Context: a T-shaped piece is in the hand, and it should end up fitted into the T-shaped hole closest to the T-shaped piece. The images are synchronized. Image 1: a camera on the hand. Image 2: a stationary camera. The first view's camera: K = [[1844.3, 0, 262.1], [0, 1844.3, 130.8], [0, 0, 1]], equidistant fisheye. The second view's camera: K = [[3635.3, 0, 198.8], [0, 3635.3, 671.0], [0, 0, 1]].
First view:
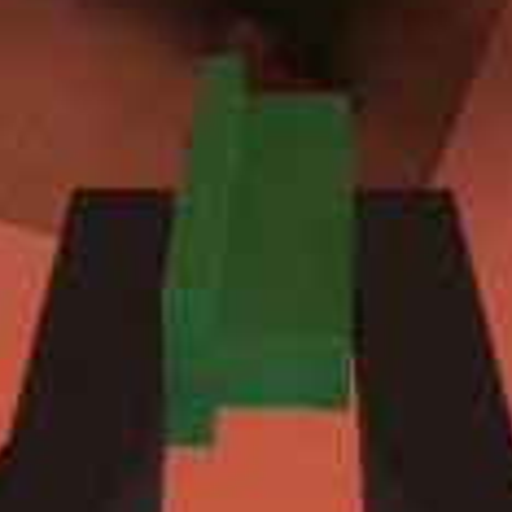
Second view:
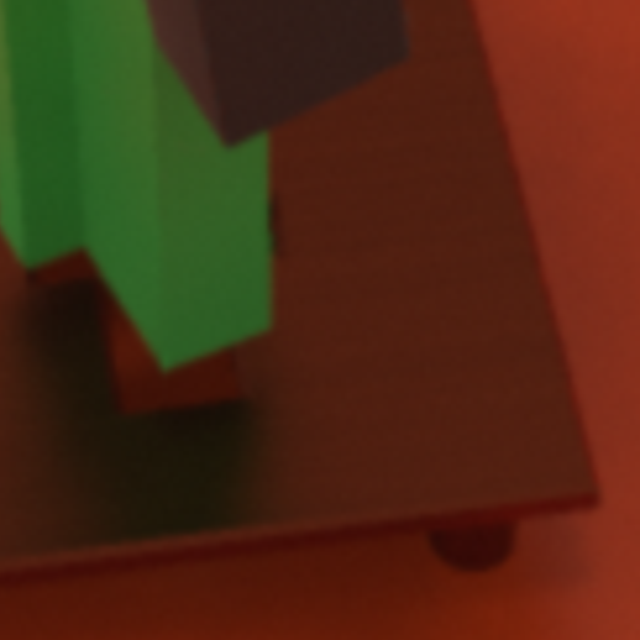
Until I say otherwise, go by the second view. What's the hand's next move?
Turn the T-shaped piece 18.2° clockwise, as seen from its tail end. Then slide it straight in.
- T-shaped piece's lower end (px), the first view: (277, 124)
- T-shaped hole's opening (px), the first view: (279, 109)
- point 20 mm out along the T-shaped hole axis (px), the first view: (271, 206)
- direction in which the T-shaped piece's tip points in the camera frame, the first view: [0.04, -0.41, 0.91]
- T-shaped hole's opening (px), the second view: (165, 302)
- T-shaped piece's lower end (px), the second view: (161, 264)
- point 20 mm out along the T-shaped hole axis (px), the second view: (152, 47)
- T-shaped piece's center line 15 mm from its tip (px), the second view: (154, 70)
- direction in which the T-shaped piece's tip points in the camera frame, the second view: [0.02, 0.56, 0.83]
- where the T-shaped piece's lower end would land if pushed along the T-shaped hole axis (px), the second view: (163, 303)
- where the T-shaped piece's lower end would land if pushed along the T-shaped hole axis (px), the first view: (279, 110)
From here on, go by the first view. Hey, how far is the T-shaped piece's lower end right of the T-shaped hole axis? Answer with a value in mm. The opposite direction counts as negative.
0.0
